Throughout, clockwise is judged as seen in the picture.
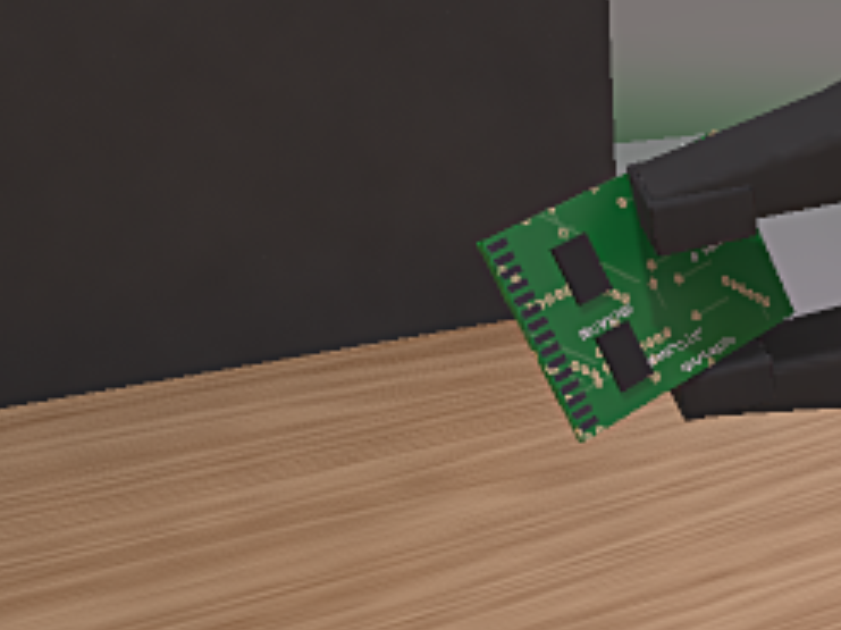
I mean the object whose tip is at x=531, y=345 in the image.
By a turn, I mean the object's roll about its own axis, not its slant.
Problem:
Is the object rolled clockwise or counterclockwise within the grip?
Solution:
Counterclockwise
